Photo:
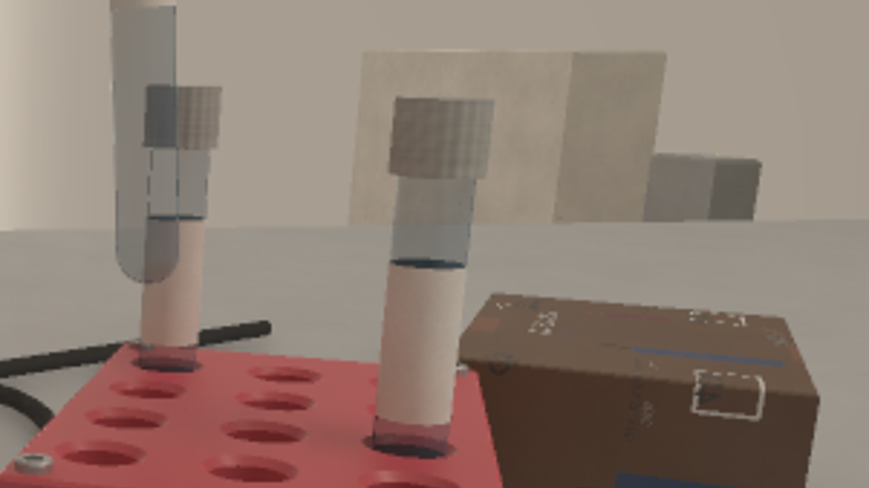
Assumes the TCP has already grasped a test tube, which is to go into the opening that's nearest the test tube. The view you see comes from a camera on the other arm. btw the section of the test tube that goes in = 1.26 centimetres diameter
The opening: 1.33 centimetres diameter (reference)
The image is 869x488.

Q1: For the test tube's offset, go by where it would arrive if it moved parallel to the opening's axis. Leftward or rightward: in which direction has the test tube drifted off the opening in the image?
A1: Leftward
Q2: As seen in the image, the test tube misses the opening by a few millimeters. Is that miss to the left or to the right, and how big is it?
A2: To the left, 1 mm
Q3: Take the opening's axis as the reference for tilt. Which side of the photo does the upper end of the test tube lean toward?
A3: The left.
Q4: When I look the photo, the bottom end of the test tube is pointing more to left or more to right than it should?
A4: right
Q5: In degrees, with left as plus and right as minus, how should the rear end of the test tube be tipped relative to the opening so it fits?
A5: -4°
